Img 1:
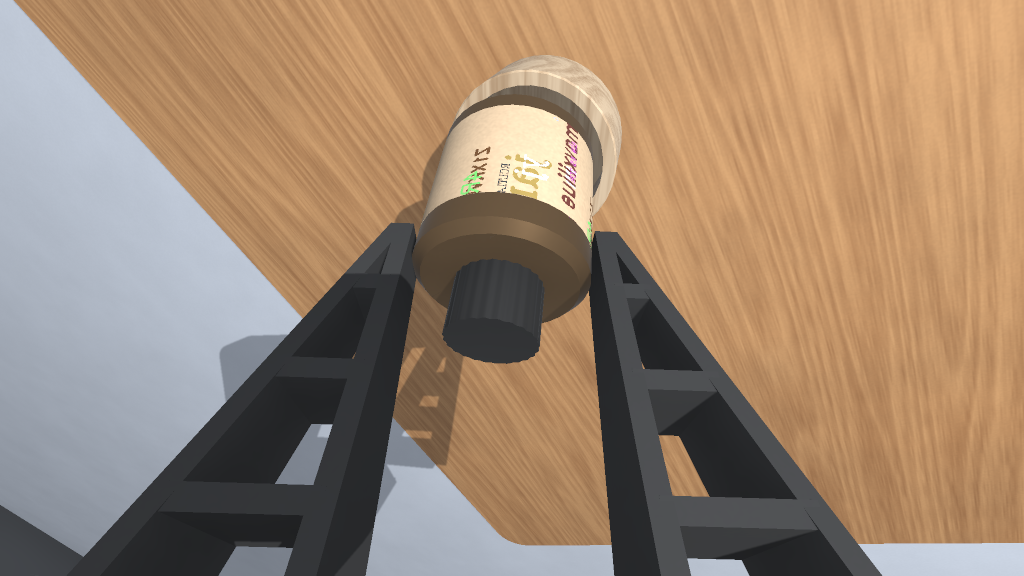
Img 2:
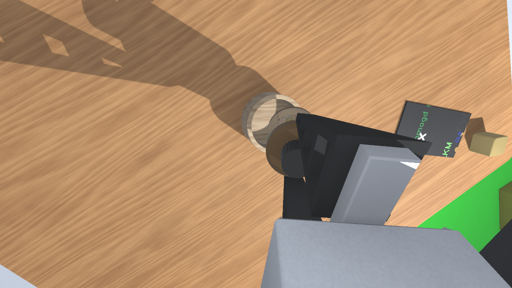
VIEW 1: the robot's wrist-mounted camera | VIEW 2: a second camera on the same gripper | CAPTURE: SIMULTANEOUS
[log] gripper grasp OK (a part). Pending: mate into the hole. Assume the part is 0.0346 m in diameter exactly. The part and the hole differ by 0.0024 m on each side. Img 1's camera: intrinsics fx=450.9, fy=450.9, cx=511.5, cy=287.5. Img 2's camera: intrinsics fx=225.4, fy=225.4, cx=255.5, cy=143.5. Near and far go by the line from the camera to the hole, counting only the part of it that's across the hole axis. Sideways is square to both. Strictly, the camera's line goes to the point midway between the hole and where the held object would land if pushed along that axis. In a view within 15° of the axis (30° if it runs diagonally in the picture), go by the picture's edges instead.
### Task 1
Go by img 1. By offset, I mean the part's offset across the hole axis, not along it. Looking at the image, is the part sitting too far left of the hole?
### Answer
No
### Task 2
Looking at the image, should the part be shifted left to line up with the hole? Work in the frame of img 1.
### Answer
Yes
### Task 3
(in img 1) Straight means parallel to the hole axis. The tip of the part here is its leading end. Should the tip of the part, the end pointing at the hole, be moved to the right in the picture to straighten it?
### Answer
Yes
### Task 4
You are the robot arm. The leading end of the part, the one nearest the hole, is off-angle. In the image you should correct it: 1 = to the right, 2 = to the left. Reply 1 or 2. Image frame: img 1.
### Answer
1
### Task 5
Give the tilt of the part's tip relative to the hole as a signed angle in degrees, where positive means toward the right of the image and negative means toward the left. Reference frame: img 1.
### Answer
-7°
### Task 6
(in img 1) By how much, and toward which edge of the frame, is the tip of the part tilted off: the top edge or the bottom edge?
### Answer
20° toward the top edge
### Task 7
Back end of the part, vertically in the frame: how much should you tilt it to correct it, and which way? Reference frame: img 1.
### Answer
20°, up
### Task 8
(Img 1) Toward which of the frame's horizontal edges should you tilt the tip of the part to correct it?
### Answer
Toward the bottom edge
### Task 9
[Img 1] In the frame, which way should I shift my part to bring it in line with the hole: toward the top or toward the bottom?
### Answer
bottom
